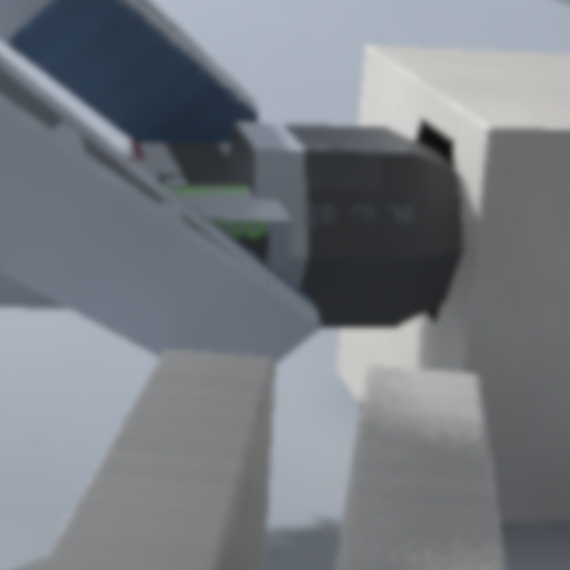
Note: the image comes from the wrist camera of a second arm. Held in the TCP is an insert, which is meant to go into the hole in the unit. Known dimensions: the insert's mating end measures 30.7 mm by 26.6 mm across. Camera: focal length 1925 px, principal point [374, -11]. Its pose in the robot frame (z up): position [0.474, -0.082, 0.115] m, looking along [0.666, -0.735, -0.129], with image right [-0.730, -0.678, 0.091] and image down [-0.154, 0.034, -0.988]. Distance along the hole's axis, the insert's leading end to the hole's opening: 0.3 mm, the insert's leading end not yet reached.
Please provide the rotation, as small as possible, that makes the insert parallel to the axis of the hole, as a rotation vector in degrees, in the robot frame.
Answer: [0, 0, 1]
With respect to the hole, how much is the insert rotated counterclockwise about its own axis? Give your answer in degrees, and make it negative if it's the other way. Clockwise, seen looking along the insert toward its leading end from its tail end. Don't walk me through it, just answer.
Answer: -2
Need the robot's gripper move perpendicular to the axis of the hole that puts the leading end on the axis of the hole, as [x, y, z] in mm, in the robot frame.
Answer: [6.4, -3.9, -0.8]
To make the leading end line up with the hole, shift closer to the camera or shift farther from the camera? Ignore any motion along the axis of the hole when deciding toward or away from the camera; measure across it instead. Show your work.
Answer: Leading end at [441, 226], hole at [428, 218]
Gap along the axis ≈ 0.3 mm
Pushed straight in, it lands at [443, 226]
Its miss has a component of 15.5 px closer to the camera
Scale that way ≈ 2.07 px/mm
Offset = 15.5 / 2.07 = 7.5 mm
=> Farther
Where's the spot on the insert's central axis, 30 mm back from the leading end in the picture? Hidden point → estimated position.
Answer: [245, 223]
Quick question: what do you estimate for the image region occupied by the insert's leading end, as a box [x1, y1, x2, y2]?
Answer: [421, 155, 463, 298]
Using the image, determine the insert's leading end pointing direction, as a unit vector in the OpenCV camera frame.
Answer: [0.96, 0.05, 0.26]
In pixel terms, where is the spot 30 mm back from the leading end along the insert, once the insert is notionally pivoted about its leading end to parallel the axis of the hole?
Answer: [246, 222]
